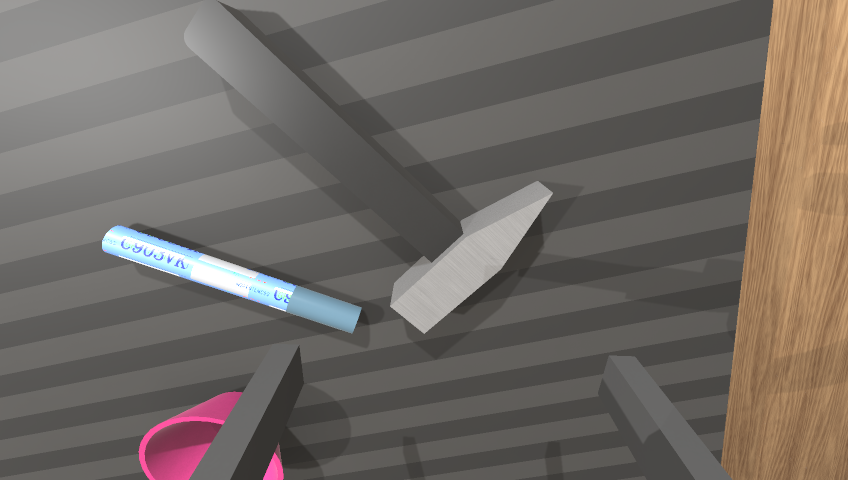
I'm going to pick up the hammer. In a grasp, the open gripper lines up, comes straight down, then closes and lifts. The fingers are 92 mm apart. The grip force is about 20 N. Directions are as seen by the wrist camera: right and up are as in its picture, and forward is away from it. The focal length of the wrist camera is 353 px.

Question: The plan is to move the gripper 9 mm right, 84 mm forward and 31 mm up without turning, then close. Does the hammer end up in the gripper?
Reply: Yes.

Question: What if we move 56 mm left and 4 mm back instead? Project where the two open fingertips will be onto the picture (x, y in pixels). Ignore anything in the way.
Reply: (104, 369) and (419, 380)

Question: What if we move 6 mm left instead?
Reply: (281, 364) and (583, 374)

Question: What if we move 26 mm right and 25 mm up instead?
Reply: (387, 281) and (688, 292)
